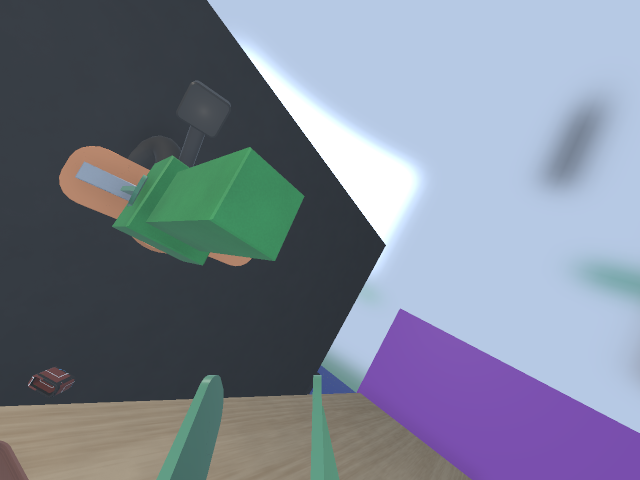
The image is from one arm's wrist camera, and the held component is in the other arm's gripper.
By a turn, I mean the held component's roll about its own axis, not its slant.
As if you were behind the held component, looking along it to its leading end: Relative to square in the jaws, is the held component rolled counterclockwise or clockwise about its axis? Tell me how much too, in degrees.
4° counterclockwise
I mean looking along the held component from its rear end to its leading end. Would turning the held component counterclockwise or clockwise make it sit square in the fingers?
clockwise
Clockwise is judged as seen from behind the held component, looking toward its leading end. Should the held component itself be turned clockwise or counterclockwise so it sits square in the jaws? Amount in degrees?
4° clockwise
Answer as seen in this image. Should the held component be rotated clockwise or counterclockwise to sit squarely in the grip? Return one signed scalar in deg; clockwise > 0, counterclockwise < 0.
-4
